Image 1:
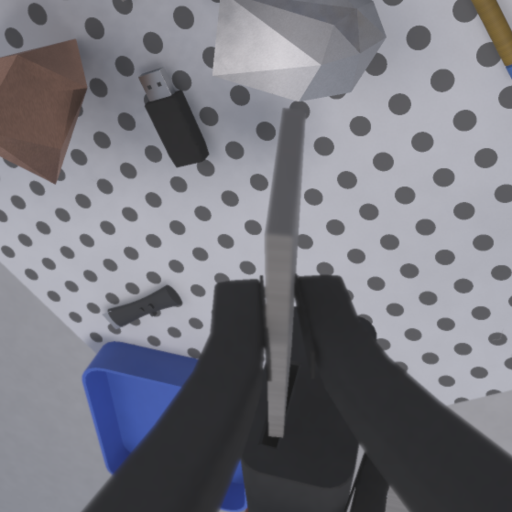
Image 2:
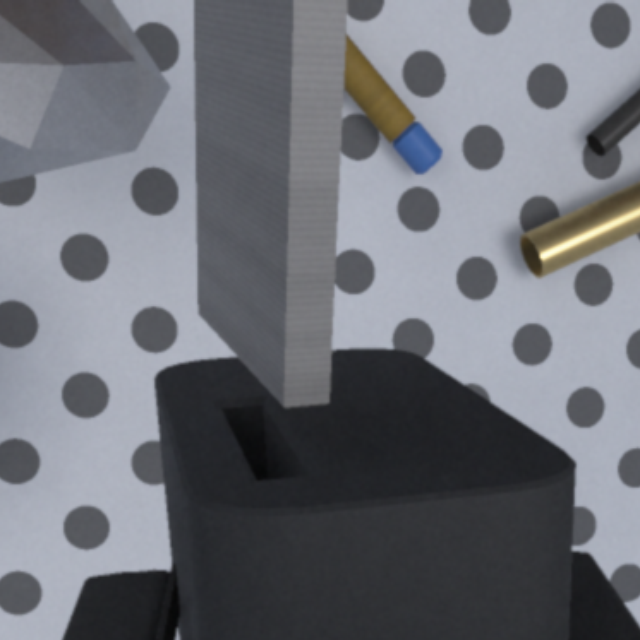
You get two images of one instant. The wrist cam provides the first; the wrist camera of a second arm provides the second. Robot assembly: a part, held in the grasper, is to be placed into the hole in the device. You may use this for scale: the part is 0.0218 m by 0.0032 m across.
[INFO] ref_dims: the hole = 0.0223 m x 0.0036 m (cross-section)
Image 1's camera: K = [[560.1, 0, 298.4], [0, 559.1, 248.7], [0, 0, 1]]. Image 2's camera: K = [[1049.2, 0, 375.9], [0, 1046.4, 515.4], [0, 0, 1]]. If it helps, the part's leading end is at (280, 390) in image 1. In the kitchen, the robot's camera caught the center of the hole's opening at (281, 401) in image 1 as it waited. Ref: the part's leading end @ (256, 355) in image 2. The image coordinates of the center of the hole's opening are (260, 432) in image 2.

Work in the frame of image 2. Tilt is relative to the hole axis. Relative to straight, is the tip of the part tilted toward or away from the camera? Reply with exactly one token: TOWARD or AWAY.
AWAY
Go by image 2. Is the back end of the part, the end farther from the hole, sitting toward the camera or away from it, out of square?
Toward the camera
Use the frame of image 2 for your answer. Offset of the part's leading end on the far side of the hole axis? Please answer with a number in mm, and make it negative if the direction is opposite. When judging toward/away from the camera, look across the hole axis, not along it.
-0.2
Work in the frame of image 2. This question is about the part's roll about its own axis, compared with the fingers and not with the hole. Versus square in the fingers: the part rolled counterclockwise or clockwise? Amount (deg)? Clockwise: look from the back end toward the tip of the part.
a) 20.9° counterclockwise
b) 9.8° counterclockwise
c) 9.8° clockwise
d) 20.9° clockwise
c
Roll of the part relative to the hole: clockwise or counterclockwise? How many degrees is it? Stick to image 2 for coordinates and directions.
Counterclockwise, 9.0°
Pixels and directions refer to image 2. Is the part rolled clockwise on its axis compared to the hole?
No
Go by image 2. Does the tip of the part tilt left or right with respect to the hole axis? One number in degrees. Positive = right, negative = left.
-4.1
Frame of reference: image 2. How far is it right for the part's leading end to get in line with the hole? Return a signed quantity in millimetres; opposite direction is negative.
0.0
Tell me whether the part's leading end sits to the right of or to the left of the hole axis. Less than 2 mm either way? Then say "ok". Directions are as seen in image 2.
ok
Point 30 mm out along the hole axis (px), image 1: (279, 330)
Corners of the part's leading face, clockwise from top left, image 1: (278, 347), (291, 348), (283, 437), (268, 436)
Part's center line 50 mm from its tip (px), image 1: (284, 276)
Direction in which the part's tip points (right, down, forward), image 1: [-0.04, 0.58, 0.82]
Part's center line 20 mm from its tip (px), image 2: (260, 64)
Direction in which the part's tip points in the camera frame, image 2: [-0.06, 0.89, 0.45]
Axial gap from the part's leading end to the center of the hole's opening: 6.0 mm
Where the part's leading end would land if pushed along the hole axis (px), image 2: (261, 433)
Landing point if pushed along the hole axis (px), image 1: (280, 402)
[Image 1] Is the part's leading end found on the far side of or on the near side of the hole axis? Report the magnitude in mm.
Near side, 0.2 mm
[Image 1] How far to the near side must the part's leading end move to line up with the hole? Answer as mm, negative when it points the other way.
-0.2
